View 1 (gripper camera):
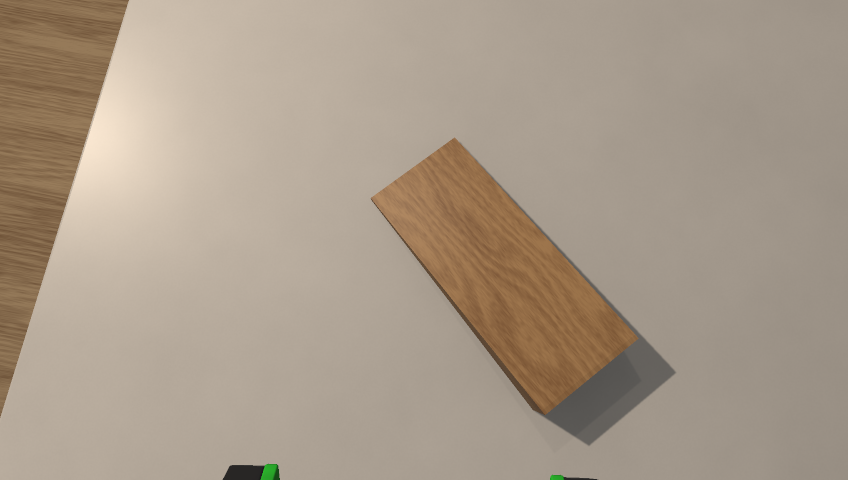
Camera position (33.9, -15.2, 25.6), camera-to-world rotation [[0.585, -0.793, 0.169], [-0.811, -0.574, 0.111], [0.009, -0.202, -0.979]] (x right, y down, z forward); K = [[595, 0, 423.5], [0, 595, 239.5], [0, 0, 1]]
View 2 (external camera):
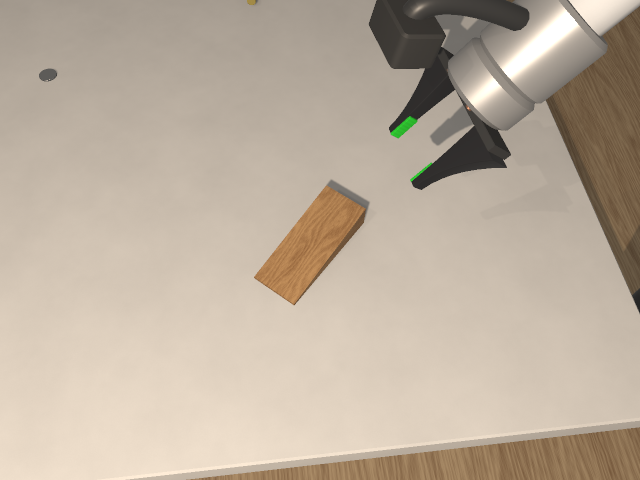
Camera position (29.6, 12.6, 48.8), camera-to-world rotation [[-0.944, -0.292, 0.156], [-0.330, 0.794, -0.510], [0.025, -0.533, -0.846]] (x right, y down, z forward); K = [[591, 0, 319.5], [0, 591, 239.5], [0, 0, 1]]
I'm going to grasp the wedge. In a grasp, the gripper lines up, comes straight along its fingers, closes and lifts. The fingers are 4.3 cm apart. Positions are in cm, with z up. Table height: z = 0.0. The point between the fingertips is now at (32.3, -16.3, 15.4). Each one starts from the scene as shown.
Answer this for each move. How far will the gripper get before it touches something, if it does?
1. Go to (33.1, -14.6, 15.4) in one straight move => All the way
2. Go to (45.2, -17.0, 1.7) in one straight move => All the way
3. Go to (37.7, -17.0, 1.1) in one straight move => About 14.0 cm
